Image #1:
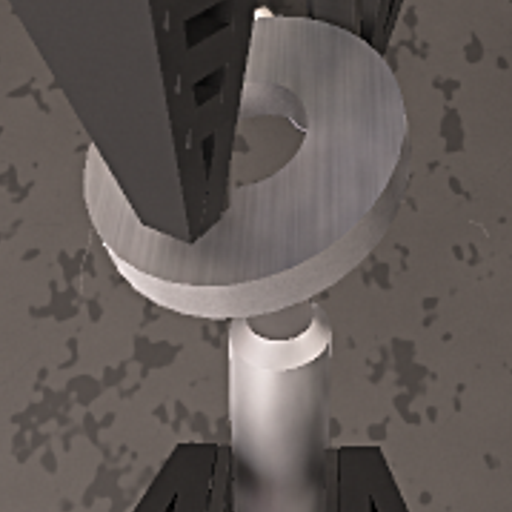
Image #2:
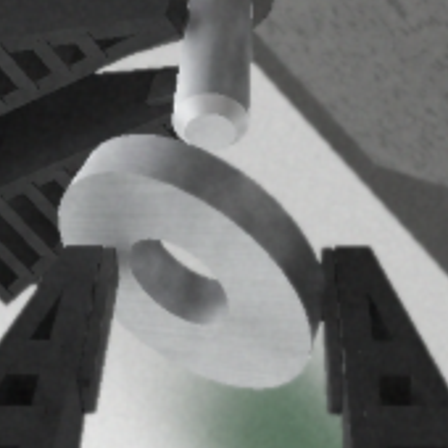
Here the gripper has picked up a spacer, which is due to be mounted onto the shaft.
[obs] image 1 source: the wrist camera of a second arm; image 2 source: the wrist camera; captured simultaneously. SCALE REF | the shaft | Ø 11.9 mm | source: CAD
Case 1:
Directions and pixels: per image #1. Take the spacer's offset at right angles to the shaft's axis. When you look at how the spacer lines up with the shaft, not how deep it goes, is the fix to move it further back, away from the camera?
No
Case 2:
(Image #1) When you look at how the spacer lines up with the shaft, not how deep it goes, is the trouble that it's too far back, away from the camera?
Yes
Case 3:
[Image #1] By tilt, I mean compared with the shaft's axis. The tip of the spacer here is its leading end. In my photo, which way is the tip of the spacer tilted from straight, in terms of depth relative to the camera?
Away from the camera
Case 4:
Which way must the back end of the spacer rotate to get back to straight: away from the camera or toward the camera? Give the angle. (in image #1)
Away from the camera, 19°
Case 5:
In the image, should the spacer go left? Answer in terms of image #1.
No
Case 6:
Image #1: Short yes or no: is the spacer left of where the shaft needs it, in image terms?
Yes
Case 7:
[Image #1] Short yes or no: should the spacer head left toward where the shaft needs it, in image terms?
No
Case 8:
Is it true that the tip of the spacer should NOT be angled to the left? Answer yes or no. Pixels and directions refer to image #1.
no
